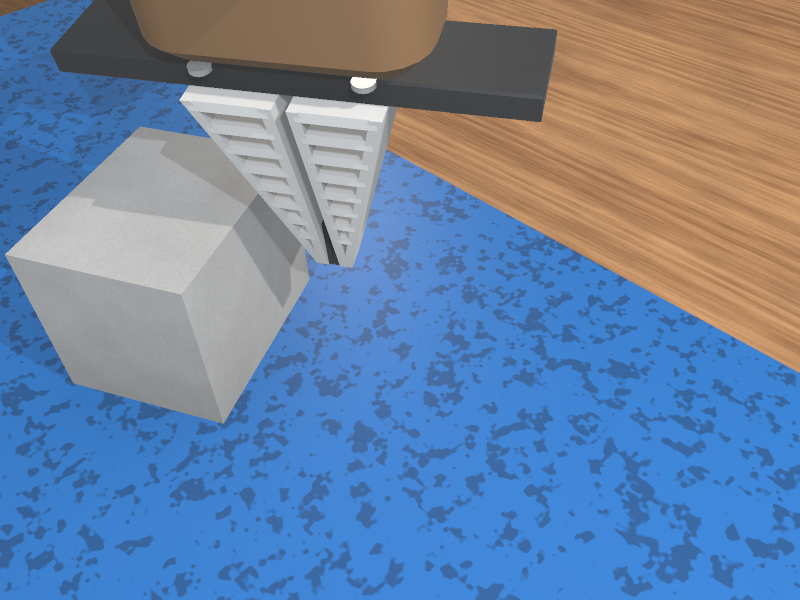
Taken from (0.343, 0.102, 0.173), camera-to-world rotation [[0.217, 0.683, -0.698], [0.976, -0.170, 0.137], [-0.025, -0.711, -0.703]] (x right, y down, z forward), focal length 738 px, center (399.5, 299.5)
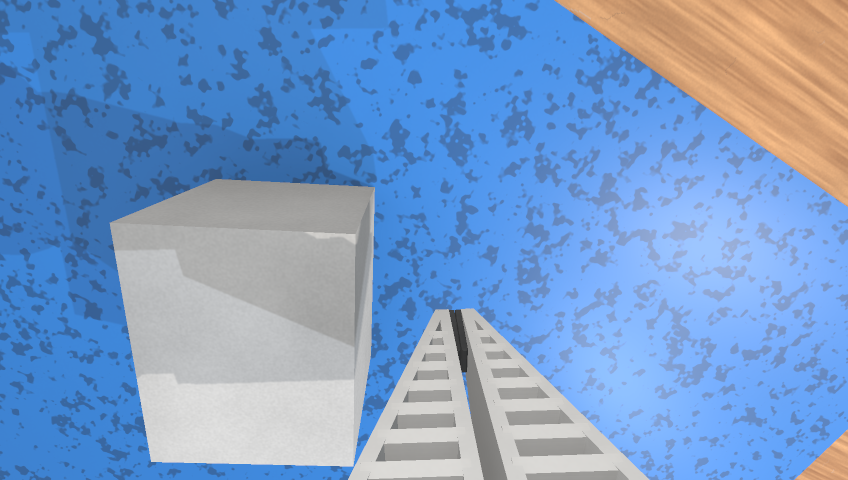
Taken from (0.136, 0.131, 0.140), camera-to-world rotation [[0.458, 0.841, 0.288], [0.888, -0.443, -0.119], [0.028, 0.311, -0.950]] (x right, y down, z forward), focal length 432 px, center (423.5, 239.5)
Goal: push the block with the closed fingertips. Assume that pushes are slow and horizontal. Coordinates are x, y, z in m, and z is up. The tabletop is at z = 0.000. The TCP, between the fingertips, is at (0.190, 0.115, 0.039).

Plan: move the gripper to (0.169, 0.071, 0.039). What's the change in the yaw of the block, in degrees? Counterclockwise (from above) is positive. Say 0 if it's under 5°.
0

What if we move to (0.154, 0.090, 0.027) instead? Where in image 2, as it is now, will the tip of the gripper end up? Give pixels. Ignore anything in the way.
(311, 235)

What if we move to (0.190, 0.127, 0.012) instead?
(480, 262)

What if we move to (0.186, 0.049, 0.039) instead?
(236, 408)

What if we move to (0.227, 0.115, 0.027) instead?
(503, 396)

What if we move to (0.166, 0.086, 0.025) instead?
(323, 273)

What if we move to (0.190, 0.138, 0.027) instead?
(524, 263)

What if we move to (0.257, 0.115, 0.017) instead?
(531, 439)
